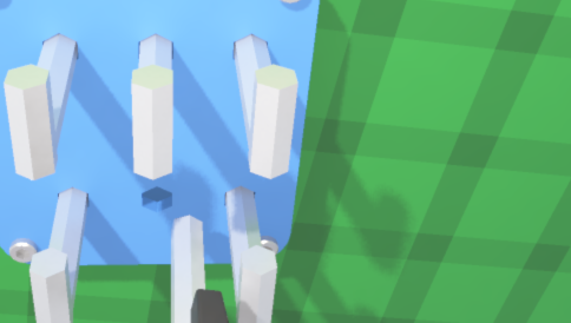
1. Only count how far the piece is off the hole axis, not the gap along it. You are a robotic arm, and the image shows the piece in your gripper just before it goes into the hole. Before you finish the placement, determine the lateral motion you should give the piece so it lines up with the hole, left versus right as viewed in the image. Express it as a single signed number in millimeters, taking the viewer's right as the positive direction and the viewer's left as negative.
-6.0 mm

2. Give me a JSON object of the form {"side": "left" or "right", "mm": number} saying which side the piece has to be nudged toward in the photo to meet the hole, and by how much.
{"side": "left", "mm": 6.0}

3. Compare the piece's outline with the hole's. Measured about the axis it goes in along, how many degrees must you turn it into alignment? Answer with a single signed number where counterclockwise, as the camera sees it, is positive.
+10 degrees

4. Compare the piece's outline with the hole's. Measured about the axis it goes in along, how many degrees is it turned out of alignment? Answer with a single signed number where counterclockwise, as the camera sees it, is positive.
-10 degrees

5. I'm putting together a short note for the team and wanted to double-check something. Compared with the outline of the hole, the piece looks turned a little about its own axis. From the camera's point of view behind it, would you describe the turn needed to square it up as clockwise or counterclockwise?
Counterclockwise

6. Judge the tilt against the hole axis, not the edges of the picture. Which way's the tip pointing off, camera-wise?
Toward the camera.
